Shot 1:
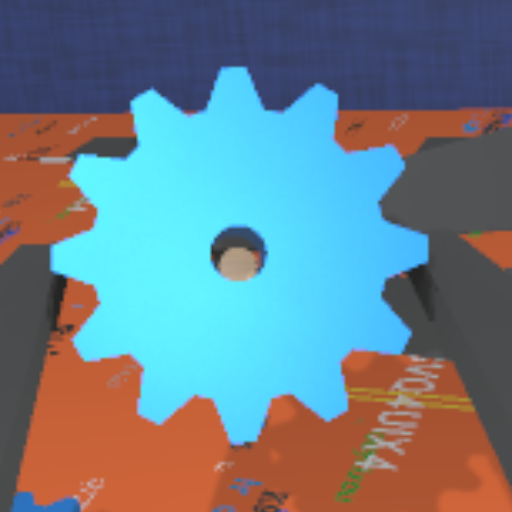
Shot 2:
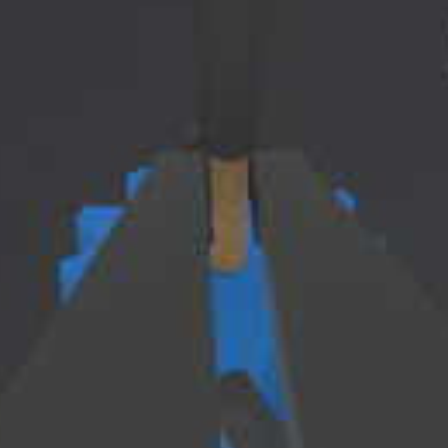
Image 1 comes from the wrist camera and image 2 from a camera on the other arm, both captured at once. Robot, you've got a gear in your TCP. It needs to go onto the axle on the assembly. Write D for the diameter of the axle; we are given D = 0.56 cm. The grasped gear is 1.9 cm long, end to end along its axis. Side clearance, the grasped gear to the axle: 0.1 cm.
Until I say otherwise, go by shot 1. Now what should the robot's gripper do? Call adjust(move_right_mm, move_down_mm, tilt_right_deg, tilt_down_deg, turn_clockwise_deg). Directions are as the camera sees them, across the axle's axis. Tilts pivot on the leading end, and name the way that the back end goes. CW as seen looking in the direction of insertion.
adjust(0.6, 0.7, 0, 0, 0)
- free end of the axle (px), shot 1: (238, 265)
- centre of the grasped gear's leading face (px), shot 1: (234, 260)
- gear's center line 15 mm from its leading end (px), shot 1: (237, 255)
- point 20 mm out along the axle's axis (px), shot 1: (243, 259)
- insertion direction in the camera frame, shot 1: [0.05, 0.05, 1.00]
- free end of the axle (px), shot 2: (227, 259)
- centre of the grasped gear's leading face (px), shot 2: (222, 258)
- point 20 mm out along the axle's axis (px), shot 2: (227, 343)
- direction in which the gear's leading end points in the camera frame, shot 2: [-0.04, -0.75, -0.66]
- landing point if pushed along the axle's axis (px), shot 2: (222, 257)
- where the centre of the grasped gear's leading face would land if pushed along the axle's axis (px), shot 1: (234, 260)
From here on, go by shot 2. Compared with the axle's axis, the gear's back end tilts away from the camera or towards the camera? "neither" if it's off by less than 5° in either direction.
neither
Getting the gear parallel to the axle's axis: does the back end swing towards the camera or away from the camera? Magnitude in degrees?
0°
